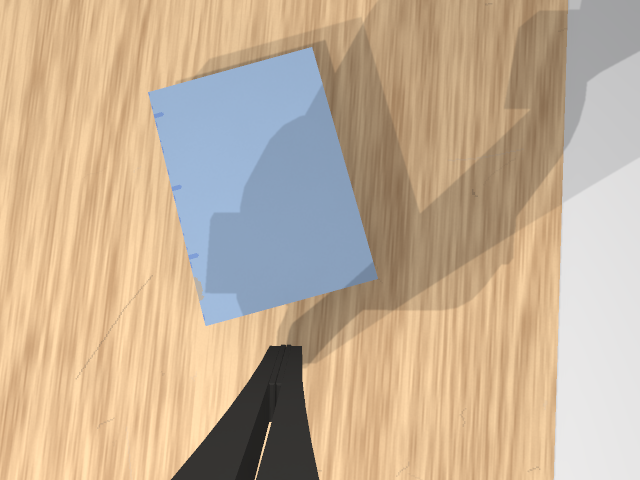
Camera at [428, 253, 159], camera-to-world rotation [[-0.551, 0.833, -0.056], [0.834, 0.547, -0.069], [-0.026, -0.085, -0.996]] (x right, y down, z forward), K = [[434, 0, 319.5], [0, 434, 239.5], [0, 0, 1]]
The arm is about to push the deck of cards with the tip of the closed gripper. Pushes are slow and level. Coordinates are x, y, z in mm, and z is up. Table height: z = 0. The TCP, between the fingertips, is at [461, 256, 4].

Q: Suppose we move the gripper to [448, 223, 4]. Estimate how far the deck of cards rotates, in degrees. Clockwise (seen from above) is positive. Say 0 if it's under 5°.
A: 17

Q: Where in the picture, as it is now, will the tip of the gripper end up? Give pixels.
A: [230, 275]

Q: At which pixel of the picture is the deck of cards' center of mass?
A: [263, 188]

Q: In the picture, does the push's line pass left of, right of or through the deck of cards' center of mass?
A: Left of it

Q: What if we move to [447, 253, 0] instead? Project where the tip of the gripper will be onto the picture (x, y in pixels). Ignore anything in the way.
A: [303, 321]

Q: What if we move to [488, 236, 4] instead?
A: [197, 392]

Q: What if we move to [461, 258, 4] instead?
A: [292, 364]
